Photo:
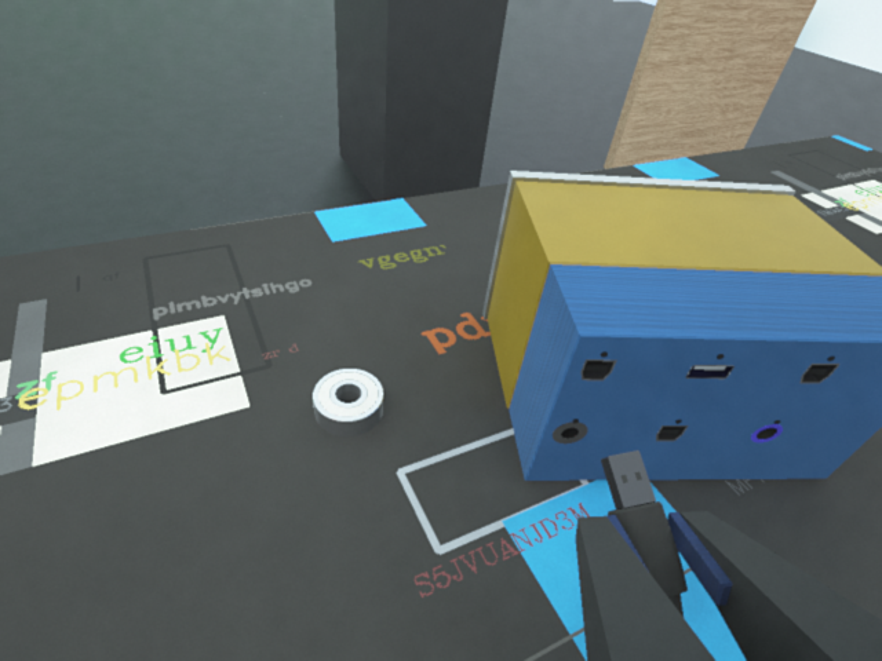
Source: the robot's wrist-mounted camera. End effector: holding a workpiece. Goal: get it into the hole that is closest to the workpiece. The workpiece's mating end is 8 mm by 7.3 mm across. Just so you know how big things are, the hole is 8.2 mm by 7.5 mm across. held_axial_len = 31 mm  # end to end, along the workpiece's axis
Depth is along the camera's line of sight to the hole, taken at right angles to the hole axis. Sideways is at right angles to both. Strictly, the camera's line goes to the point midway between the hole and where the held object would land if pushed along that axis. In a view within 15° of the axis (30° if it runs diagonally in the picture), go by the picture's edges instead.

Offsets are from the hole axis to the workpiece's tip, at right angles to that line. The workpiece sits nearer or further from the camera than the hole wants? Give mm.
Nearer, 4.3 mm.
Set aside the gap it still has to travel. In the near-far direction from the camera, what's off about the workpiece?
It's too near the camera.
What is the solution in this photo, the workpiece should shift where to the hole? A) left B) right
B
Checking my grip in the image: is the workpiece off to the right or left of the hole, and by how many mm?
Left, 3.4 mm
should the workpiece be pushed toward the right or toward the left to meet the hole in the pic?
toward the right
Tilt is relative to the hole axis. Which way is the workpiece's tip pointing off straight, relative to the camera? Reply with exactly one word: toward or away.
toward
